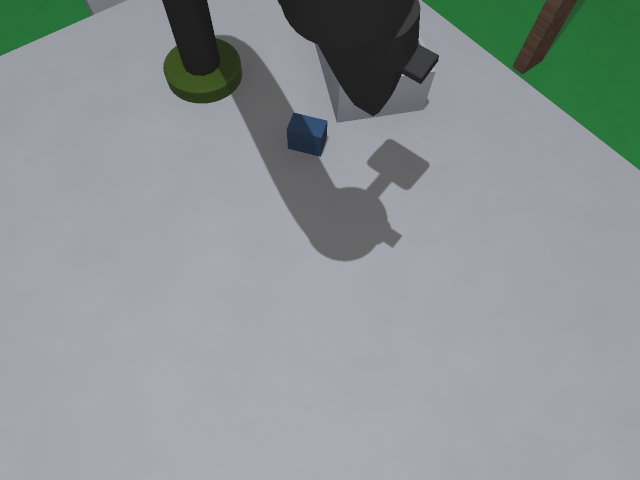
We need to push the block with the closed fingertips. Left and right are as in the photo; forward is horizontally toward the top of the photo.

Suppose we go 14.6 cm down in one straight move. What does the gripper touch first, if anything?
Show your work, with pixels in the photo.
Path of the gripper's tip: (366, 107) to (350, 210)
Height above the table: 16.7 cm to 2.2 cm
Nothing is in the way.
Answer: Nothing
